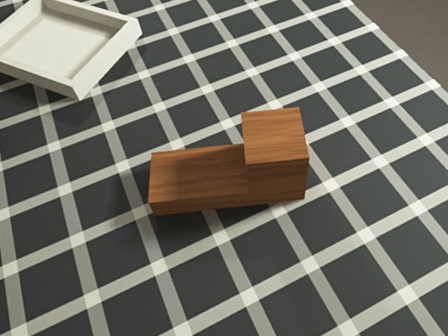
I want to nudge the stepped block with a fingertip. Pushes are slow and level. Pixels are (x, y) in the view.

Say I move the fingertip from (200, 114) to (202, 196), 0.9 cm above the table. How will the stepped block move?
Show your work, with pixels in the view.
In the view, it goes mostly down.
The center of mass is at (245, 165). Projected to the push's height, it's at (246, 172).
The push's line passes left of the center of mass.
Pushing down, left of the center of mass, turns it counterclockwise.
Answer: It slides, and turns counterclockwise by about 50° (seen from above).
